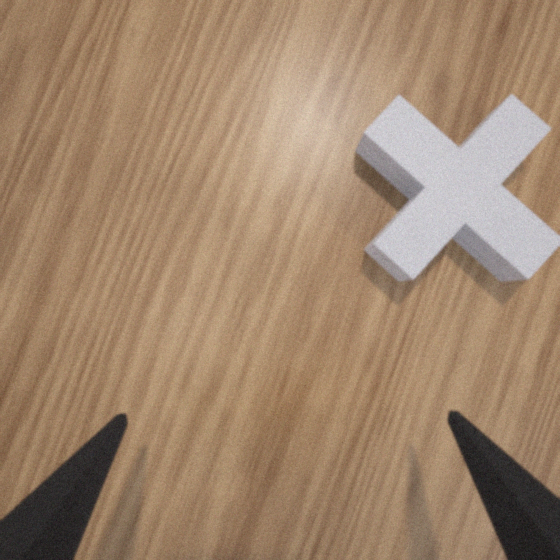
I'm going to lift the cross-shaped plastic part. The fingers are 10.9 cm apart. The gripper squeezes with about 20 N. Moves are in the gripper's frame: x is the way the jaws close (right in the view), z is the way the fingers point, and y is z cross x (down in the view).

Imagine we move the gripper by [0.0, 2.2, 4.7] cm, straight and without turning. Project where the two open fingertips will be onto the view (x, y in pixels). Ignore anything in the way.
[171, 384] and [401, 382]

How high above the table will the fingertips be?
-1.1 cm

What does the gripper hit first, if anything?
The table
